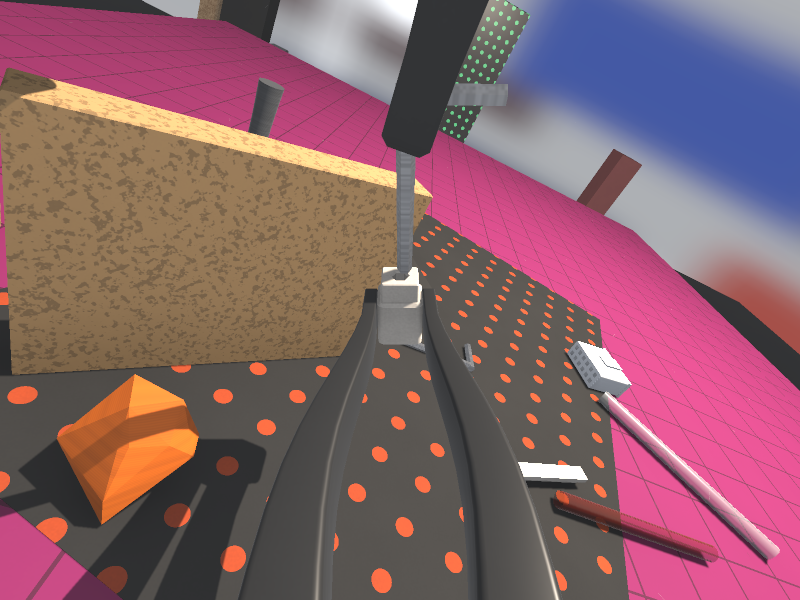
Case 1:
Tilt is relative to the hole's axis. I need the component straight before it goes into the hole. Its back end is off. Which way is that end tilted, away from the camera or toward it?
Toward the camera.
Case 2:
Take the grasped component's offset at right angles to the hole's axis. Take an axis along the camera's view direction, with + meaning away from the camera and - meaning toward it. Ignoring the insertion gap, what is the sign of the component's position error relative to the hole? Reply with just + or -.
+
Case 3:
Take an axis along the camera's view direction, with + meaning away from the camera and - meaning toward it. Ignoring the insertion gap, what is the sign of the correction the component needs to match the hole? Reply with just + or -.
-
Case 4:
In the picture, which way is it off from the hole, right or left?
right
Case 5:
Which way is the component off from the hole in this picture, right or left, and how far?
Right, 1.4 mm
